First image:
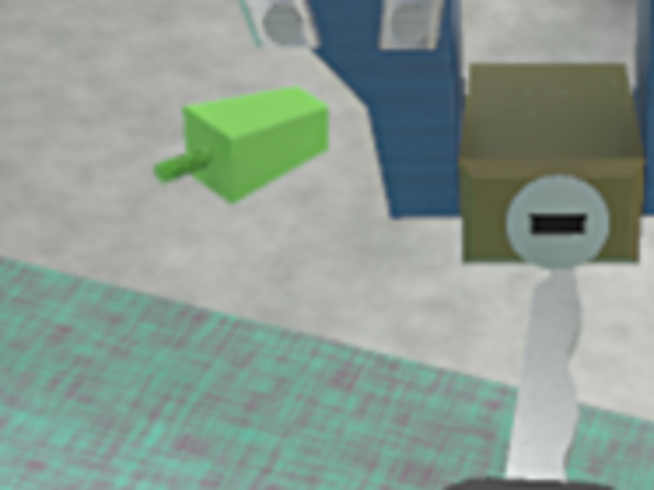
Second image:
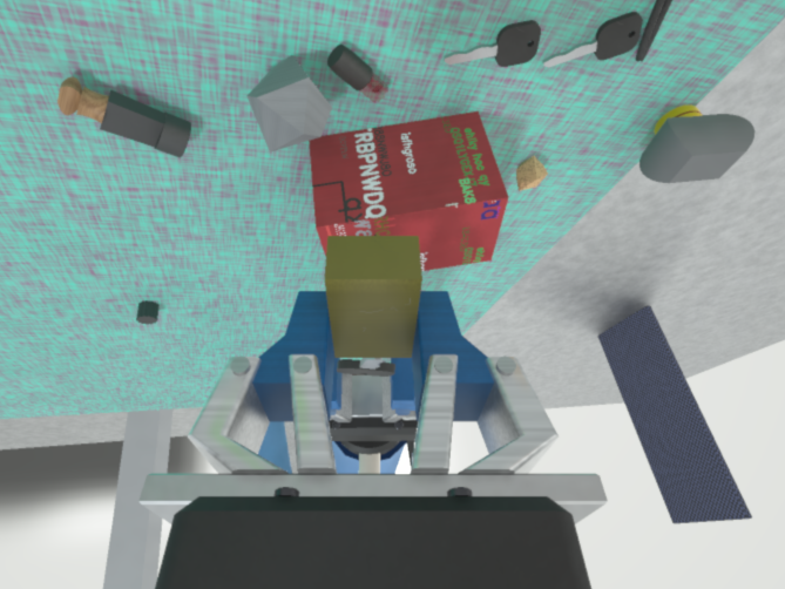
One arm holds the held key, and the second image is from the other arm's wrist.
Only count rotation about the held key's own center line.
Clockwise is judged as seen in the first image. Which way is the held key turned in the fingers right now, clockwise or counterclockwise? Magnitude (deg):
counterclockwise, 4.4°
